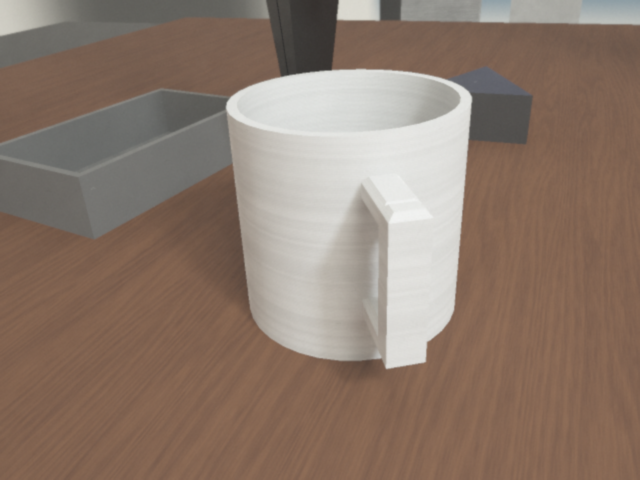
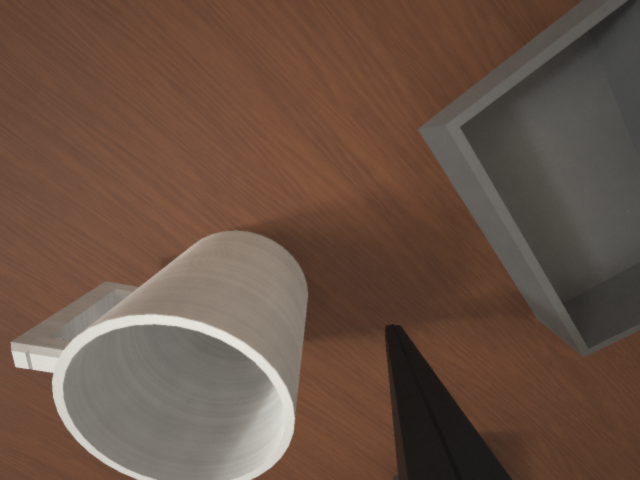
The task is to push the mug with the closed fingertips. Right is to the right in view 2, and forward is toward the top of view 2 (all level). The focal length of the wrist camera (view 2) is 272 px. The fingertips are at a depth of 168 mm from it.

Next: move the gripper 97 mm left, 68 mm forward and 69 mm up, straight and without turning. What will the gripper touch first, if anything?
The mug

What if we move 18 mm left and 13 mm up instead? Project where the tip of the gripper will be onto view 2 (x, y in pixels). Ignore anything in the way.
[365, 343]

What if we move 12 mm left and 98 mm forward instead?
[385, 163]

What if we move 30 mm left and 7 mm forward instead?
[344, 318]
